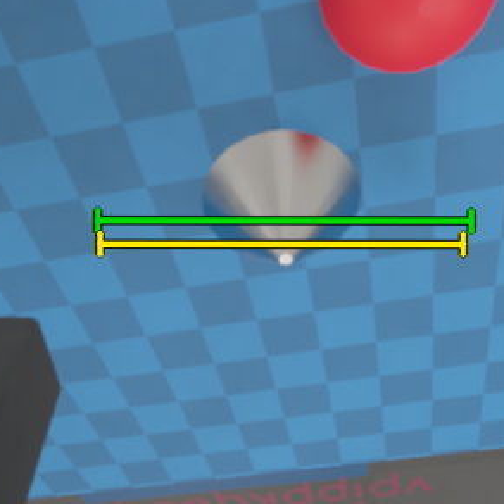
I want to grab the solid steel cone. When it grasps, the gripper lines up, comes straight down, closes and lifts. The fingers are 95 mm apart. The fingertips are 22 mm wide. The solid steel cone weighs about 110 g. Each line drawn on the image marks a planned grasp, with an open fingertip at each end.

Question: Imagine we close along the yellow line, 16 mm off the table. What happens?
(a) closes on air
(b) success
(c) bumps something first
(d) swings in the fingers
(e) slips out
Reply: e
